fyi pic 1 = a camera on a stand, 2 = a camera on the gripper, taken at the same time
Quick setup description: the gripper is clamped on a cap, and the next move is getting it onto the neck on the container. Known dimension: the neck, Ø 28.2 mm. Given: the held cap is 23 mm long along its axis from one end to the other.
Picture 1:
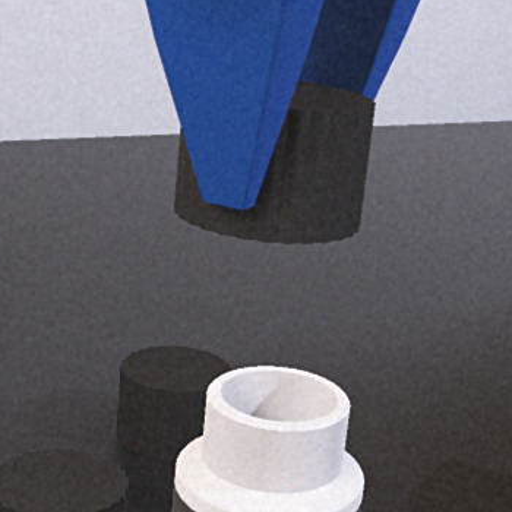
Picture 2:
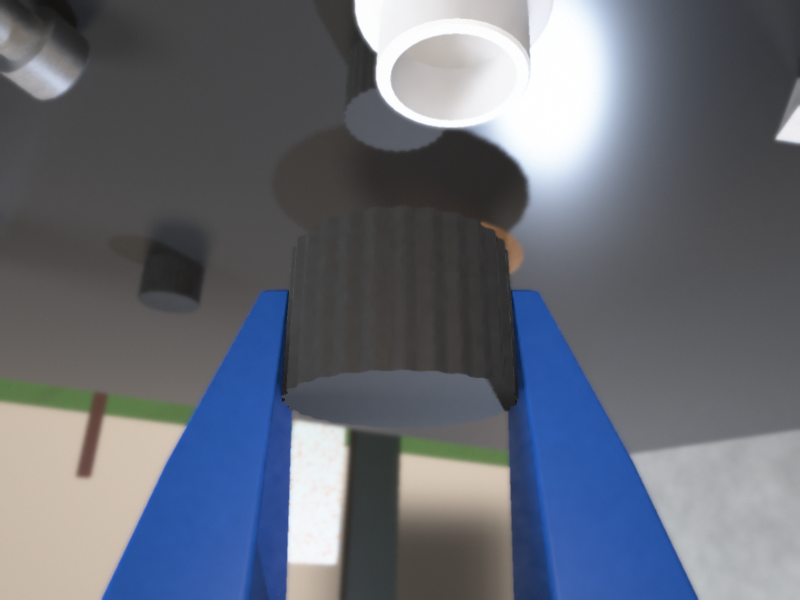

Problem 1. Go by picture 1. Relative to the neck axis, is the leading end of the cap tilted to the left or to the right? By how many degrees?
0°

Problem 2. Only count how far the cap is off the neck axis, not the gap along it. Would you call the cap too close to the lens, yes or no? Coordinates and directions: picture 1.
Yes

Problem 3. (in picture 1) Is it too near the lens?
Yes
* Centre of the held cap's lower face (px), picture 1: [267, 217]
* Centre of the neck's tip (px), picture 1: [279, 395]
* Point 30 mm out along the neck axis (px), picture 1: [295, 251]
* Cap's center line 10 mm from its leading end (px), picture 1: [273, 163]
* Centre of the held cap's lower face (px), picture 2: [400, 261]
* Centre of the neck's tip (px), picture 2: [453, 80]
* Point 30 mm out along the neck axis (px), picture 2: [452, 225]
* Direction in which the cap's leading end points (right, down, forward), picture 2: [0.00, -0.92, 0.39]
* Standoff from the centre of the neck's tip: 38.0 mm
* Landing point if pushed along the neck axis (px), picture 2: [407, 69]
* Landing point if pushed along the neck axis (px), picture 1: [247, 407]

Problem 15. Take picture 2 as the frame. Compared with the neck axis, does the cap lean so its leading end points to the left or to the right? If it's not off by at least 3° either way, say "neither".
neither

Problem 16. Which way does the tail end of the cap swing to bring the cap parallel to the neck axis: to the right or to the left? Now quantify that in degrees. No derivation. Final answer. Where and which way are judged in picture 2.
Left, 2°
